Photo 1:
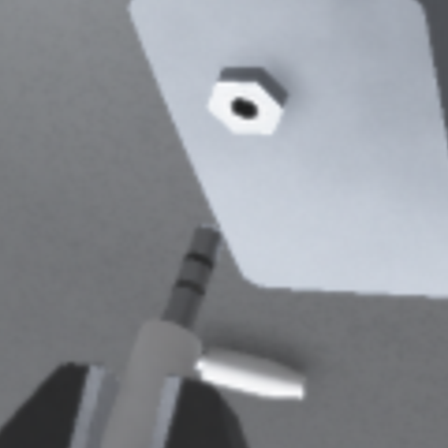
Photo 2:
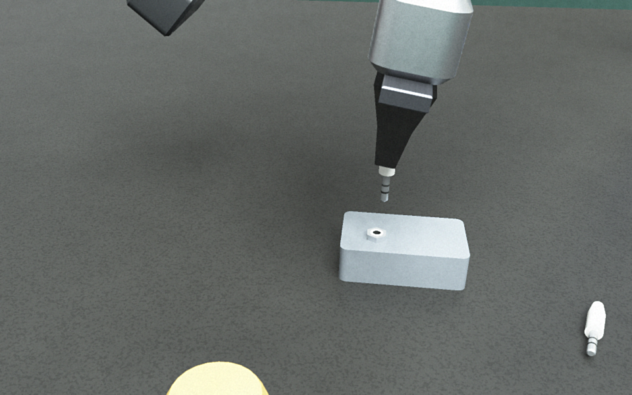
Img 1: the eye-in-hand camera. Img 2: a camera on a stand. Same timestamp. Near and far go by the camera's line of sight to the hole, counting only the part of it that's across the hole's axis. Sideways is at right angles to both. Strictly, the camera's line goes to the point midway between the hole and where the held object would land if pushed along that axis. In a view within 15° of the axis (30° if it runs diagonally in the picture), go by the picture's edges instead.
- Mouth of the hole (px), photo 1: (244, 108)
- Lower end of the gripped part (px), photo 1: (211, 231)
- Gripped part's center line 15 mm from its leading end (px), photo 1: (169, 346)
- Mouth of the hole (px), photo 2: (376, 232)
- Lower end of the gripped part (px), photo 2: (383, 200)
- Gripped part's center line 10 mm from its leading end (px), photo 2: (385, 180)
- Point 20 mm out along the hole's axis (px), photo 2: (379, 193)
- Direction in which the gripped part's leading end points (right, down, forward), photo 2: [-0.03, 0.86, 0.50]
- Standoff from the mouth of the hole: 16.8 mm
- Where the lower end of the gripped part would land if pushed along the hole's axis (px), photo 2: (381, 232)
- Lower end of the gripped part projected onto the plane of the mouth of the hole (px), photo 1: (250, 120)

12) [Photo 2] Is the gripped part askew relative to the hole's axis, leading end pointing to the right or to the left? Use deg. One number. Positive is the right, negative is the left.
-1

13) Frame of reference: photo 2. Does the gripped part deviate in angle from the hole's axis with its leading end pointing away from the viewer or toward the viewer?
Away
